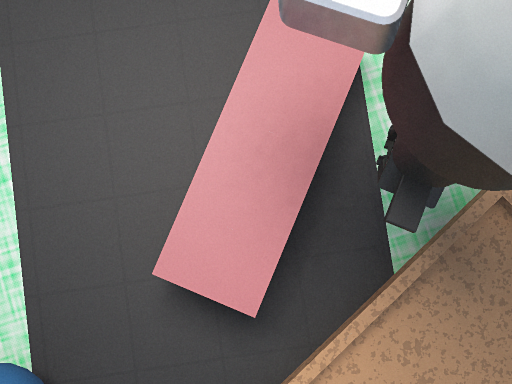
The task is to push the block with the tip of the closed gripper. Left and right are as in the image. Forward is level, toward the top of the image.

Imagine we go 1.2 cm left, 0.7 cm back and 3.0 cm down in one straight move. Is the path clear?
Yes.
